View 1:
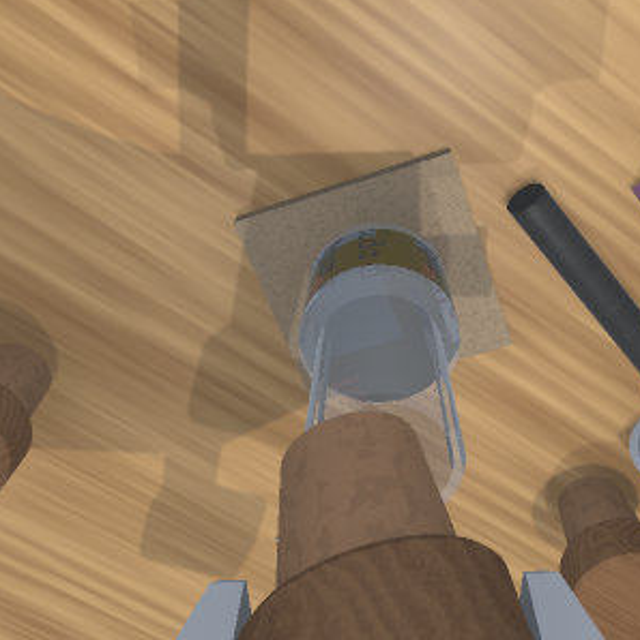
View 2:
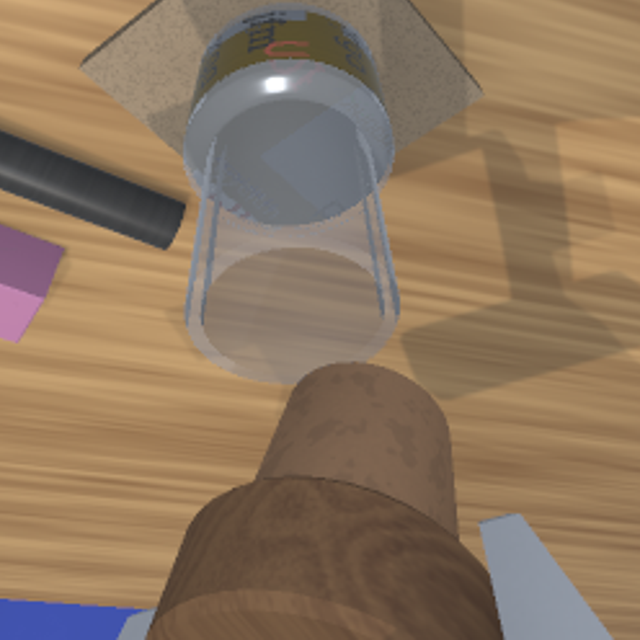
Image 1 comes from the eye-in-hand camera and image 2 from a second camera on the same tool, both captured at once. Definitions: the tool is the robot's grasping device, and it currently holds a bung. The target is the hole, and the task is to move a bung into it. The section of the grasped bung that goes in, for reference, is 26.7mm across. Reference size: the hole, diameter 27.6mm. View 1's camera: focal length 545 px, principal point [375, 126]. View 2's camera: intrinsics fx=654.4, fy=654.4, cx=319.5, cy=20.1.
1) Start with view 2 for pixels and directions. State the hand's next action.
Swing the bung's tail end 14.7 degrees right and 9.4 degrees away from the camera, pivoting on its leading end. Move the bung 0.009 m left and 0.011 m towards the camera. Then push it straight in.
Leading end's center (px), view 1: [350, 456]
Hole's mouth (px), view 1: [383, 462]
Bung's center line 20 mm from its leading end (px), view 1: [375, 598]
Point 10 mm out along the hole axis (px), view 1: [385, 510]
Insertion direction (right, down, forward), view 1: [-0.01, -0.25, 0.97]
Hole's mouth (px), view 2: [293, 314]
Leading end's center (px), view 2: [366, 427]
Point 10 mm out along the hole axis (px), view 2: [294, 377]
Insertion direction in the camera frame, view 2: [-0.06, -0.45, 0.89]
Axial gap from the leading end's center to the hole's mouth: 0.011 m
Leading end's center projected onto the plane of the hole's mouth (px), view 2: [358, 356]
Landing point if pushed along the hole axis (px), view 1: [352, 407]
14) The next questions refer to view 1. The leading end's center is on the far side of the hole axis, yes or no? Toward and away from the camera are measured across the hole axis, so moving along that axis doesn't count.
No
